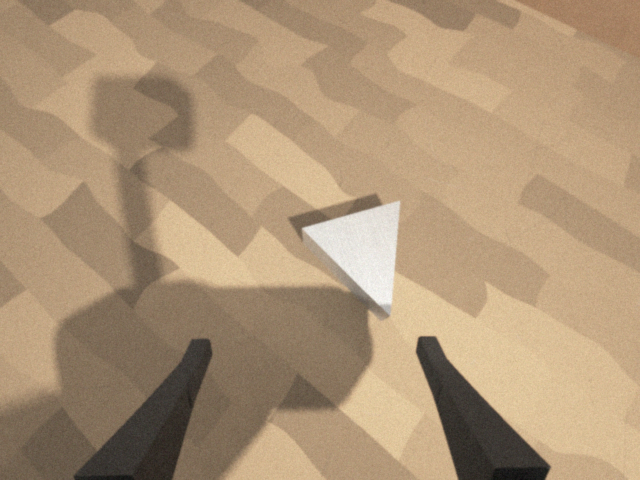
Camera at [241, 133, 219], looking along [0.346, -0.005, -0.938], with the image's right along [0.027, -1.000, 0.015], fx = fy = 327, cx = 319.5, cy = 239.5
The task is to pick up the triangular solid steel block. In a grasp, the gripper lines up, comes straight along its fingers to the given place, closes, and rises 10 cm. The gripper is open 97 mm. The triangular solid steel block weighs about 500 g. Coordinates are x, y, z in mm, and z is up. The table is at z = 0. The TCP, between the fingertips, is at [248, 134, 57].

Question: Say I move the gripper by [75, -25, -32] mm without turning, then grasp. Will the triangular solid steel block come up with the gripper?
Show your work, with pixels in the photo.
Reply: Open fingertips: [282, 227] and [432, 226]
Their height above the table: 24 mm
Way in: clear.
The fingers overlap it by 10 mm from their tips.
Width at the pads: 61 mm
Once gripped, the pads press on it about 5° from head-on.
Weight: about 500 g
Center of mass: [360, 252]
The pads can hold that.
Answer: Yes.
